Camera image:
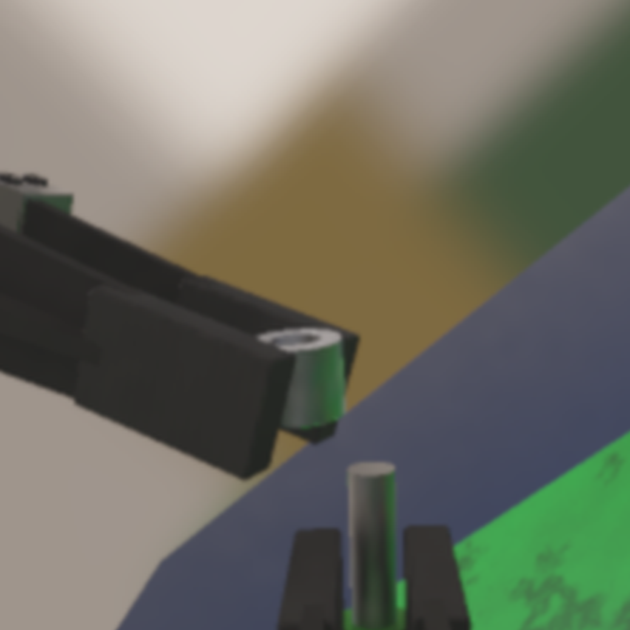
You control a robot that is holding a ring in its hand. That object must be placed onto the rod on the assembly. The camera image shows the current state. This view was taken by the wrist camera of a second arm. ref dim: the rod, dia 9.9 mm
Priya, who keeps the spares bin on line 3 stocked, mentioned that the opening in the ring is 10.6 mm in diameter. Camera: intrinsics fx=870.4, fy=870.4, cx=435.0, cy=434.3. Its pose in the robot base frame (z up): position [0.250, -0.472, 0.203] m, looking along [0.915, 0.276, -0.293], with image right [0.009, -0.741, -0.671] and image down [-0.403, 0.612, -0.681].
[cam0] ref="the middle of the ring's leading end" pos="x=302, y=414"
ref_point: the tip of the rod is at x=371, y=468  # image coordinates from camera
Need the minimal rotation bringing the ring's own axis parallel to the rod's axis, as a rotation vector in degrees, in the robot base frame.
[2, 4, 3]
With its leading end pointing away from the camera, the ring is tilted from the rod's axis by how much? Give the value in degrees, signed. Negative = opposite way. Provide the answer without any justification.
5
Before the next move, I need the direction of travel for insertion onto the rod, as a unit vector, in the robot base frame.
[-0.17, 0.66, -0.73]
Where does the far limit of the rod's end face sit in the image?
x=370, y=462
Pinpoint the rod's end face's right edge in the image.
x=394, y=467
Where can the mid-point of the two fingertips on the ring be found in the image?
x=307, y=403
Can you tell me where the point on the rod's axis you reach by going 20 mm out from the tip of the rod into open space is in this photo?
x=369, y=374
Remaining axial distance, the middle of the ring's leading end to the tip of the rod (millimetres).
12.2 mm
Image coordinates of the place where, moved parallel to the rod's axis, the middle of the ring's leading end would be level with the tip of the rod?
x=304, y=471
